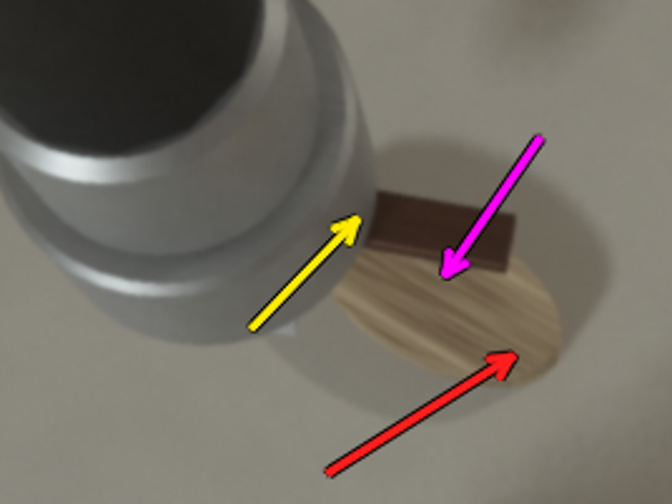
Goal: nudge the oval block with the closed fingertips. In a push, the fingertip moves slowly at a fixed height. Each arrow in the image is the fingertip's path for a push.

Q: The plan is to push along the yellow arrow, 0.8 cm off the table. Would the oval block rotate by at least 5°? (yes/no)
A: yes
